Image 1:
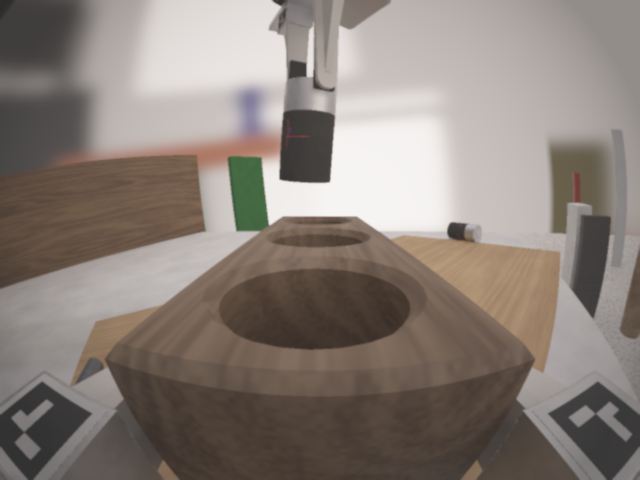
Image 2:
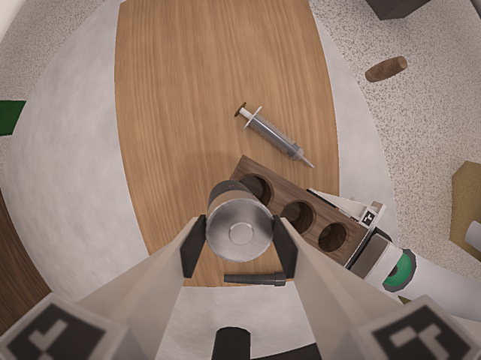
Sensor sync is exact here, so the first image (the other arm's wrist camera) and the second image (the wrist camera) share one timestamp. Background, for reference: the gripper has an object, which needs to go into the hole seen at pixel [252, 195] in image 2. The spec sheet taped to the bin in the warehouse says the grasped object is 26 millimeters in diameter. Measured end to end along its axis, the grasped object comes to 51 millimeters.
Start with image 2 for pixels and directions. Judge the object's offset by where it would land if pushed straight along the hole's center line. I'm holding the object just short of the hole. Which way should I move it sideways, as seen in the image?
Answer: Right.
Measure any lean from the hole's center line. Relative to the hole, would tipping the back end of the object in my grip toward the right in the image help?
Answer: No
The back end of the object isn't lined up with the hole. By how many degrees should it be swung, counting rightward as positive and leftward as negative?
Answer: -7°
